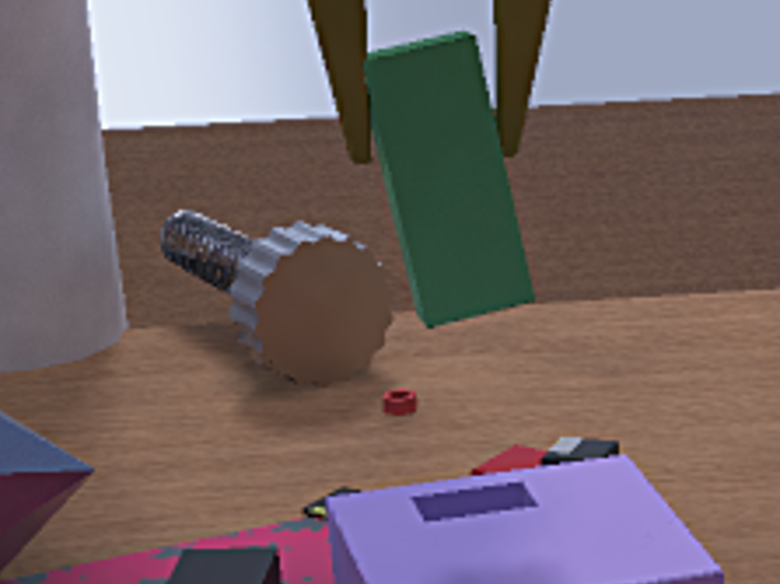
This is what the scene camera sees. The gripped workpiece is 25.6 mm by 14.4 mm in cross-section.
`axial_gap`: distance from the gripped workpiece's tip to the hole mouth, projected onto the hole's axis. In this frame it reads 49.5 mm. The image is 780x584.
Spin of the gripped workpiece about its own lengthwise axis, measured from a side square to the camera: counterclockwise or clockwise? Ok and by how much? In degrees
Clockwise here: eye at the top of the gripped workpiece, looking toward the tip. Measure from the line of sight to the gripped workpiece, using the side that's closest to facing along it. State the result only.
counterclockwise, 8 deg
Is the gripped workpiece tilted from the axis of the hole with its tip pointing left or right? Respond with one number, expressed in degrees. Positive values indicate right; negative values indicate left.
9
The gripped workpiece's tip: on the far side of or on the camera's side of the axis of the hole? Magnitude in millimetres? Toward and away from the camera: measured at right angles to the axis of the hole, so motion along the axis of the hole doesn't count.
Can't tell exactly from this view: somewhere between 14.0 mm to the camera's side and 4.0 mm to the camera's side. I'd look again from closer, or from another side.
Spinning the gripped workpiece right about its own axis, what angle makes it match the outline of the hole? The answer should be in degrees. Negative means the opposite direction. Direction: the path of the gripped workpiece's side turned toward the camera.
2
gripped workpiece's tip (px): (476, 310)
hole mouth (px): (474, 501)
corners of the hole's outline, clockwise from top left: (410, 497), (521, 481), (538, 505), (425, 522)
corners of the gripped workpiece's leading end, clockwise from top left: (417, 317), (523, 291), (535, 302), (427, 329)
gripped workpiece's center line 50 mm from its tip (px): (424, 90)
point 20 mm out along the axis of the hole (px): (468, 423)
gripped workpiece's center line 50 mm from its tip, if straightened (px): (459, 89)
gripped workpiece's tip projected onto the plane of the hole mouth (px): (491, 509)
